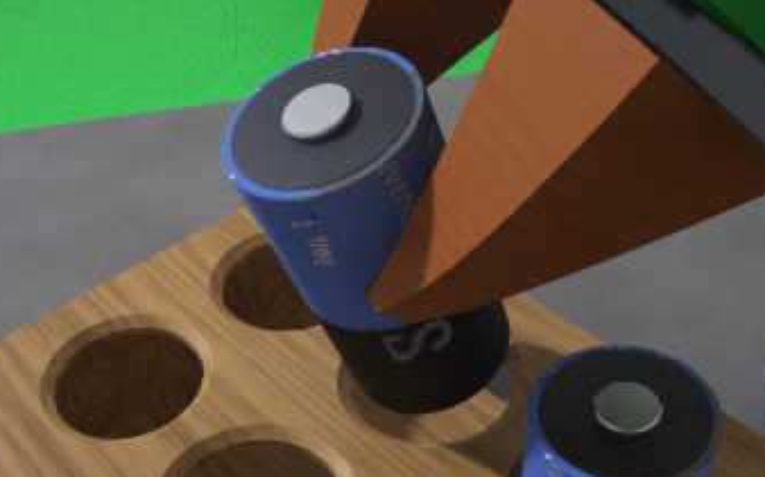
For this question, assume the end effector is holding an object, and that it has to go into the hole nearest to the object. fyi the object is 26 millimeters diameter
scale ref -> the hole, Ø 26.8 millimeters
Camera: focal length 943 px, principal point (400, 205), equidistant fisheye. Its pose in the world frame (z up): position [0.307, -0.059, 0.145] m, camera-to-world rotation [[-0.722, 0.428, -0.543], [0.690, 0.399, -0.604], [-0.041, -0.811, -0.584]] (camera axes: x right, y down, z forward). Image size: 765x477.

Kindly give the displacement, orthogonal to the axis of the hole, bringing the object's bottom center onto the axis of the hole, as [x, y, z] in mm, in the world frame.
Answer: [0.0, 0.1, 0.0]
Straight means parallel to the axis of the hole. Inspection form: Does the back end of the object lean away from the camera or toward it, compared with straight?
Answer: The back end leans 12° toward the camera.
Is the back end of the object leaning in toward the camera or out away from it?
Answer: toward
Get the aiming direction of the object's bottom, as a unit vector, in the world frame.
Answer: [-0.31, 0.03, -0.95]
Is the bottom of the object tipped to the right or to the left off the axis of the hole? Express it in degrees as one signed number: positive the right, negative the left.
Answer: 14
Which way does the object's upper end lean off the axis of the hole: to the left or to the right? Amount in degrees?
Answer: 14° left
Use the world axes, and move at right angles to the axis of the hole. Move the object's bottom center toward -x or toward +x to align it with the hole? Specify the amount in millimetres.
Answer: 0 mm
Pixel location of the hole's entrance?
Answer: (431, 375)
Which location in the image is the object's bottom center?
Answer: (429, 343)
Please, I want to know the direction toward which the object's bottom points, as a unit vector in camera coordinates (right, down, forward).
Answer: [0.28, 0.65, 0.71]
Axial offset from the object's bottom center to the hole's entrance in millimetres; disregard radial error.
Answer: 7 mm
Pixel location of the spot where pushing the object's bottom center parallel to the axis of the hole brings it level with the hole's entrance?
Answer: (430, 375)
